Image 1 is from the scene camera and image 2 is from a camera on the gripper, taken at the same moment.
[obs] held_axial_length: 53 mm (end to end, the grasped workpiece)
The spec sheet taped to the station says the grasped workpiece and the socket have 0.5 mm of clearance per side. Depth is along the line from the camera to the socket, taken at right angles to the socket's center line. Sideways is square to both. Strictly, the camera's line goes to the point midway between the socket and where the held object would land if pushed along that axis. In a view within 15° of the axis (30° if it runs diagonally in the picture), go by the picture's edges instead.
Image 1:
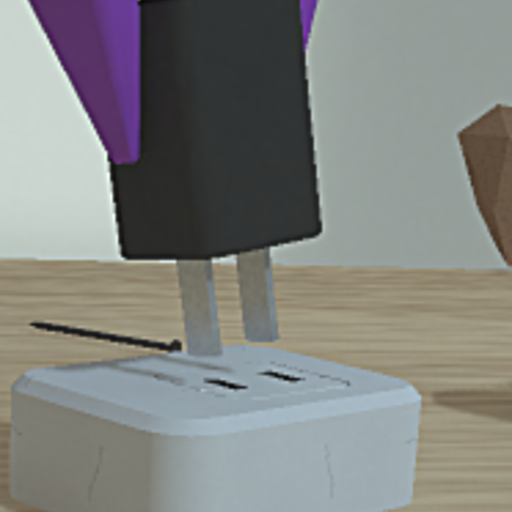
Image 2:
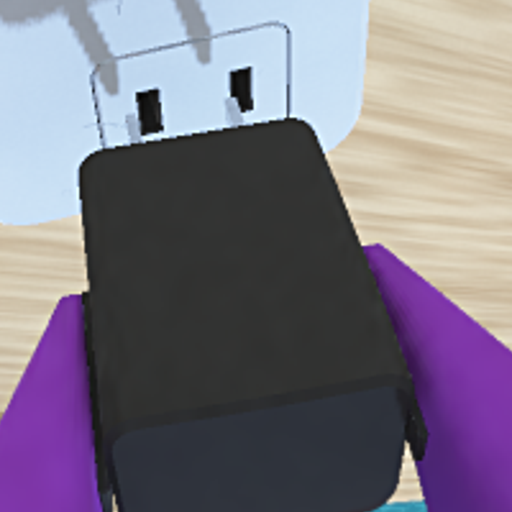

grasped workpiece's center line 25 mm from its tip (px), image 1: (215,188)
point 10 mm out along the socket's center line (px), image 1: (257,318)
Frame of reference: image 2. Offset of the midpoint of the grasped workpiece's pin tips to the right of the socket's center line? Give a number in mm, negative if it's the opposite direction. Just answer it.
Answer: -3
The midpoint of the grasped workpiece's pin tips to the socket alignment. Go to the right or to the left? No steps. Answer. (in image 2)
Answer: right
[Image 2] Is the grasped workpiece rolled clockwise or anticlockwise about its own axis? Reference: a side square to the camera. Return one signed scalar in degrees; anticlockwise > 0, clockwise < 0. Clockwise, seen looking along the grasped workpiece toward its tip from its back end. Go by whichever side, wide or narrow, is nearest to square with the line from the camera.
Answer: -6
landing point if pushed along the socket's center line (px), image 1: (232,380)
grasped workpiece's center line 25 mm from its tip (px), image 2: (215,258)
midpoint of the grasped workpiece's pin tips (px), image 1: (234,349)
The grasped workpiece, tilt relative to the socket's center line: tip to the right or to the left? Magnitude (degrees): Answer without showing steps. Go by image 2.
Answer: 4° right
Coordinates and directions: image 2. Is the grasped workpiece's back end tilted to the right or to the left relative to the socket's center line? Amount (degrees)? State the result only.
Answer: 4° left
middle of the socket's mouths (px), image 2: (195,101)
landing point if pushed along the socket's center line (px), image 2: (172,98)
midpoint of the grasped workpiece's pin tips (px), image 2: (182,123)
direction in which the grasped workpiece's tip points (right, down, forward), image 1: [0.11, 0.95, 0.30]
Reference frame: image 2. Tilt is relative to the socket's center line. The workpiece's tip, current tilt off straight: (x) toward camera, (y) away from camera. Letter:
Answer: y
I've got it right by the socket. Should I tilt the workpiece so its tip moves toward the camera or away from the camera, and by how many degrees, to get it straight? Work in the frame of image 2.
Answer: Tip toward the camera, 9°
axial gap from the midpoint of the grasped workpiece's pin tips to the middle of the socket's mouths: 5 mm
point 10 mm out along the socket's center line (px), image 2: (217,153)
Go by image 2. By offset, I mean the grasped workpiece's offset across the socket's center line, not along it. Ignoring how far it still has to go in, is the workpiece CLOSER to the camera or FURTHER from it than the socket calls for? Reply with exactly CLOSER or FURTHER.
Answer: CLOSER
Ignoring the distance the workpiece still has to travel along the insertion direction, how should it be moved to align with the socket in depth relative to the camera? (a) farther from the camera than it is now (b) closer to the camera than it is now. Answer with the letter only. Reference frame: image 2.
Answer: a
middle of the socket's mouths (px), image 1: (253,380)
